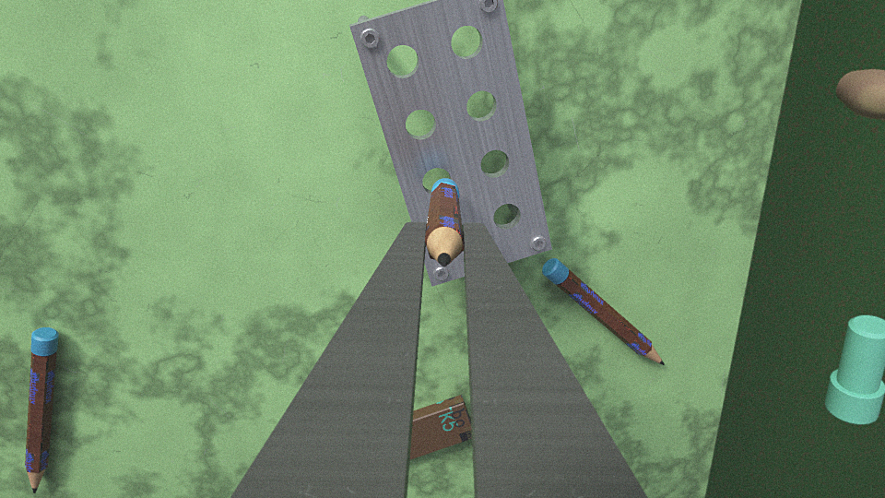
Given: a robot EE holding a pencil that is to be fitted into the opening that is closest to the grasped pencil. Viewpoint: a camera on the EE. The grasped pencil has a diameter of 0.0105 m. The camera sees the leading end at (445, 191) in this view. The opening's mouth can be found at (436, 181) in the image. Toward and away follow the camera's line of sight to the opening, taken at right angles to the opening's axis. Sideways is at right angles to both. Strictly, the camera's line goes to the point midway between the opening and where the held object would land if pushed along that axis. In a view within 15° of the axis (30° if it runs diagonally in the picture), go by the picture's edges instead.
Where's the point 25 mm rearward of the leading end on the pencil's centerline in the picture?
(445, 203)
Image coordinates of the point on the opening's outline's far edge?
(442, 194)
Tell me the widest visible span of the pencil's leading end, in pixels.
22 px
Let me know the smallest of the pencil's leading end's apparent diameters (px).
22 px
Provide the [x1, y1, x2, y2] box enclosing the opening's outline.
[422, 168, 451, 195]
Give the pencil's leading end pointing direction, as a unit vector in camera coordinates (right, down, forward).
[0.01, -0.25, 0.97]
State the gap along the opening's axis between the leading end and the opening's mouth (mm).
7.9 mm
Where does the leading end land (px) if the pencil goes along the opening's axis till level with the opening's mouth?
(441, 184)
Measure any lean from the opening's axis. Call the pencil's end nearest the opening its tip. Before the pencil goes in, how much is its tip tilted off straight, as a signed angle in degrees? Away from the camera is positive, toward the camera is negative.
+16°
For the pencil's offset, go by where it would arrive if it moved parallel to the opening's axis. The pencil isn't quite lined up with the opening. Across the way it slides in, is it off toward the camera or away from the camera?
away
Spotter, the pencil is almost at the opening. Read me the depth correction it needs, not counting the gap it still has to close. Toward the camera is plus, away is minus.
+1.8 mm
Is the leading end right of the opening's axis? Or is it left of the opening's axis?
Right
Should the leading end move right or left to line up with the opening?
Left
